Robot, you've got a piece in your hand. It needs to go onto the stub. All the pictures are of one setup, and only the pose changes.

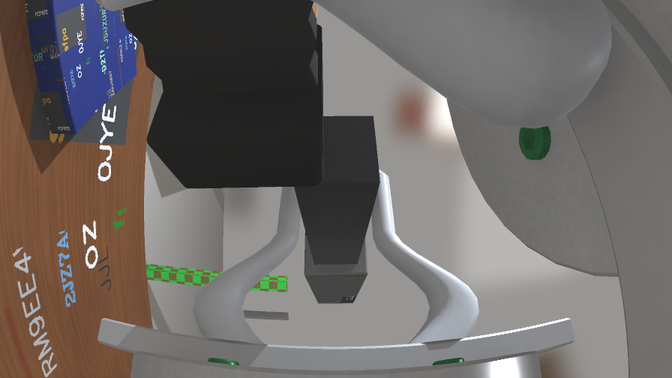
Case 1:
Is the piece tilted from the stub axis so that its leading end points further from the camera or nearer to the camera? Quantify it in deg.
further, 2°

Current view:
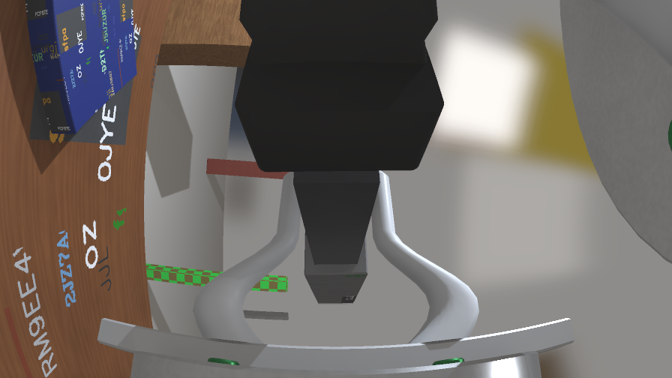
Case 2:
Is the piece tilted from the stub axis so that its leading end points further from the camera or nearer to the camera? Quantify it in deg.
0°

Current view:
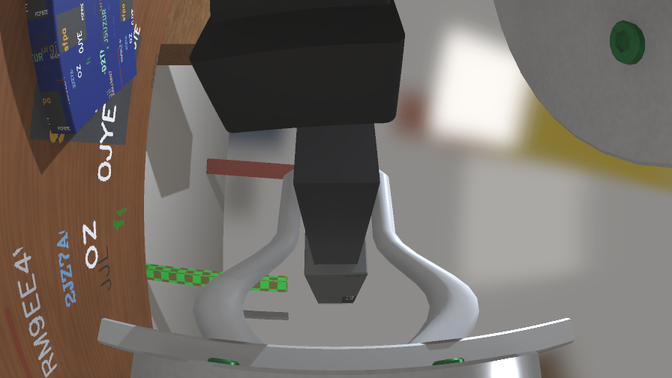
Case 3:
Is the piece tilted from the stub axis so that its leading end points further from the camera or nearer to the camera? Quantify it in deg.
nearer, 1°

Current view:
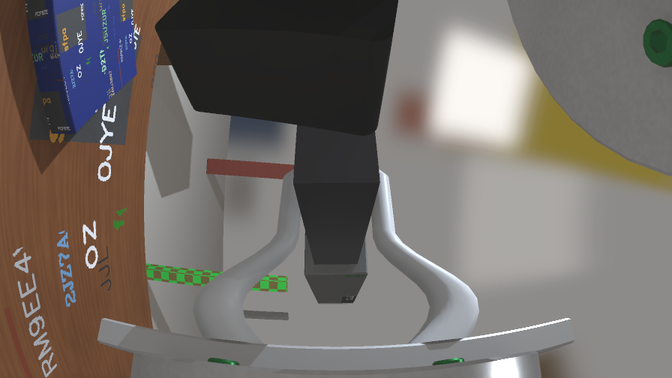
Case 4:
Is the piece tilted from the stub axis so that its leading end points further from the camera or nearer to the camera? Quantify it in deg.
0°

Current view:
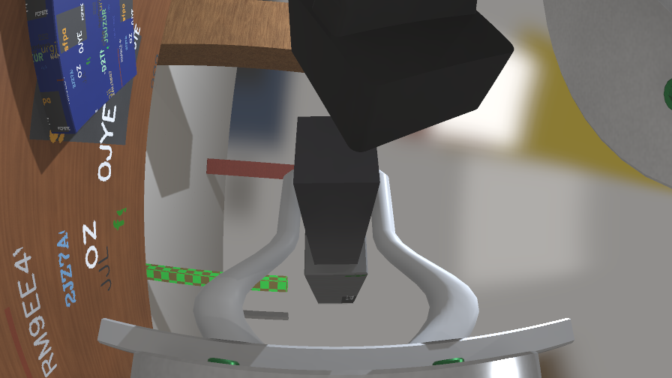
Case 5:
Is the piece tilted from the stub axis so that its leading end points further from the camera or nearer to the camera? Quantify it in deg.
further, 3°

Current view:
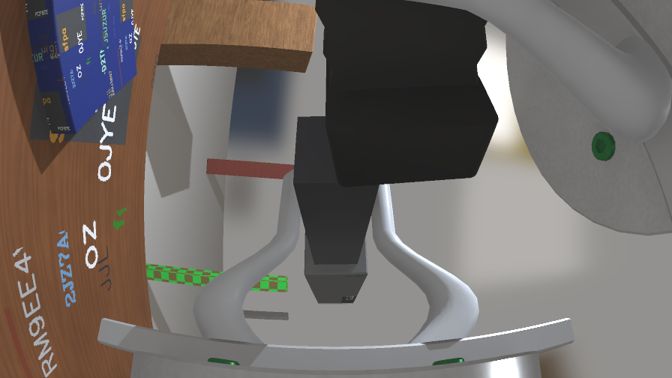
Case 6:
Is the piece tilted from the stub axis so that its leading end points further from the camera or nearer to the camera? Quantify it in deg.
nearer, 3°
